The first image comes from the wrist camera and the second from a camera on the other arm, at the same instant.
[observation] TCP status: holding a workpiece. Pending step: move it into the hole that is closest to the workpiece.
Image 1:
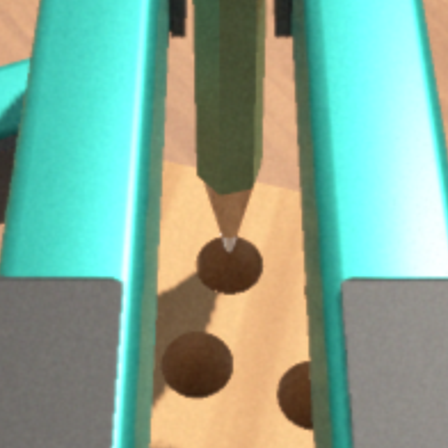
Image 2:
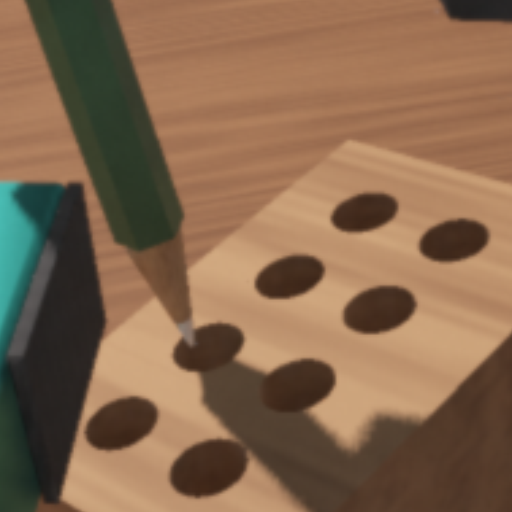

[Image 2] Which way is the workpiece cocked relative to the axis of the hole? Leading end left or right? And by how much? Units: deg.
0°
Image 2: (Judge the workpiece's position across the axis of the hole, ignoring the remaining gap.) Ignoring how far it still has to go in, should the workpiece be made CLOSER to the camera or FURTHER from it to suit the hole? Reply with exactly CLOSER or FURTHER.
CLOSER
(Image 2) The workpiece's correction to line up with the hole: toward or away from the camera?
Toward
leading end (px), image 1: [229, 249]
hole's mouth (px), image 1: [229, 264]
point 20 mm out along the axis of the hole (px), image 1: [229, 157]
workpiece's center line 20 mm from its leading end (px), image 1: [229, 141]
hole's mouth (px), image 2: [208, 347]
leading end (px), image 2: [192, 343]
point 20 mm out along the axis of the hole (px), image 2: [152, 193]
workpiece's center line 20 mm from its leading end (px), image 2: [136, 191]
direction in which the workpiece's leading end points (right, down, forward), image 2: [0.18, 0.76, 0.62]
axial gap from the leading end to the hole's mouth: 0.1 mm
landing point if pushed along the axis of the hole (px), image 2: [192, 345]
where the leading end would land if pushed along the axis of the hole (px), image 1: [229, 250]
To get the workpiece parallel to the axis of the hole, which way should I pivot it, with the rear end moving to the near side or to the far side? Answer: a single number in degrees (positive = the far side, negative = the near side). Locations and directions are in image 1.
0
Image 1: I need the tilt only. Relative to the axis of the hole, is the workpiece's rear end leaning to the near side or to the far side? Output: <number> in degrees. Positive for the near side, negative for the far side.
0
